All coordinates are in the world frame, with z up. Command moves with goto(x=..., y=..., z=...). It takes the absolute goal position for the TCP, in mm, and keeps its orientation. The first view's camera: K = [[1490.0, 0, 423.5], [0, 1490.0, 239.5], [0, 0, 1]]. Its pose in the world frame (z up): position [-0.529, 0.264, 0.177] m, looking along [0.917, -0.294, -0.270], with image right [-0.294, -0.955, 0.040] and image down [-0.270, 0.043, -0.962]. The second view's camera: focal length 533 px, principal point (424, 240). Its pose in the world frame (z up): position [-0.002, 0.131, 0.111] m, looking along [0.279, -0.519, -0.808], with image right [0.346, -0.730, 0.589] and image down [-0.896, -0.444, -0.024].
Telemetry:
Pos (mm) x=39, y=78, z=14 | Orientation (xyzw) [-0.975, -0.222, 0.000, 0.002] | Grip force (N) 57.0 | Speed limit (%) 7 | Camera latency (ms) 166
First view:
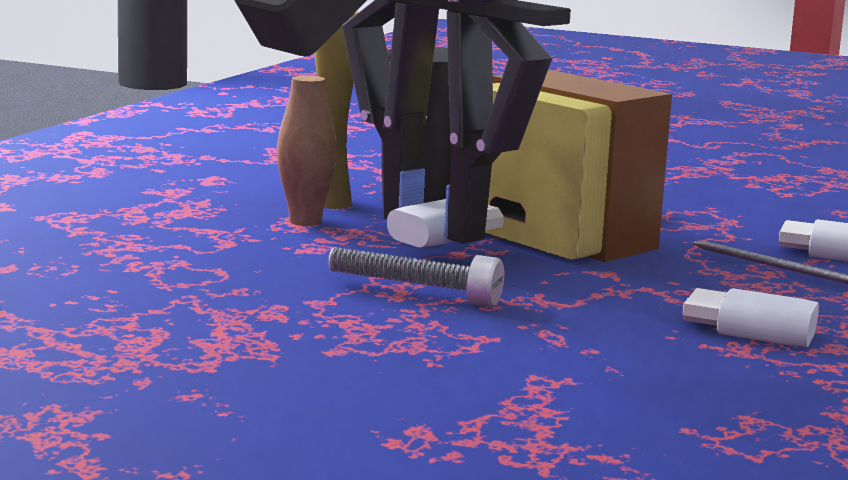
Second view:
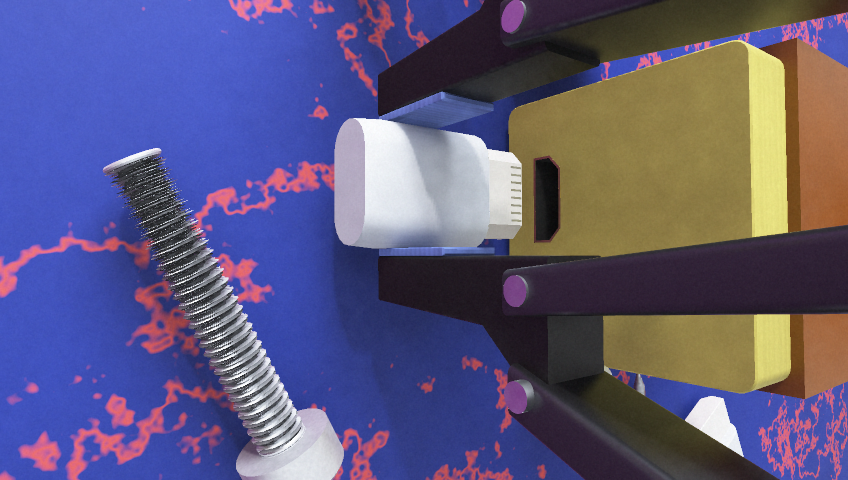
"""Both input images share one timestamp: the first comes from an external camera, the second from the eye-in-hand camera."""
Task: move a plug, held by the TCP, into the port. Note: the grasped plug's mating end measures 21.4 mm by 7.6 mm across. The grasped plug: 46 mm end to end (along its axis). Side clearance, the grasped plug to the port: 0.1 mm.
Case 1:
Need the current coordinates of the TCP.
x=39, y=78, z=14

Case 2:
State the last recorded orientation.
[-0.975, -0.222, 0.000, 0.002]

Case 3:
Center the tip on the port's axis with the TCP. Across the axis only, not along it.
goto(x=39, y=78, z=14)
